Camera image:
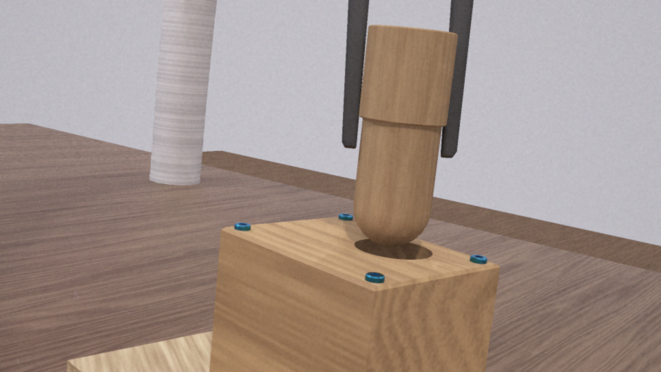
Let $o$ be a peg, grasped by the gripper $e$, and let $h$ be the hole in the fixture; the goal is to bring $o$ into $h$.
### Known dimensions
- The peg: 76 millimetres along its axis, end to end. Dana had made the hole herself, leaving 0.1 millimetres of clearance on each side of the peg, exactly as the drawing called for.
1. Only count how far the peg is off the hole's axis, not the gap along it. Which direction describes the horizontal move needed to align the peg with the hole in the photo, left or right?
Right
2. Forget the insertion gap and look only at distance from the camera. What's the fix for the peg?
Move it toward the camera.
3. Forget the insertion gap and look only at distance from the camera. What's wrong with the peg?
Too far from the camera.
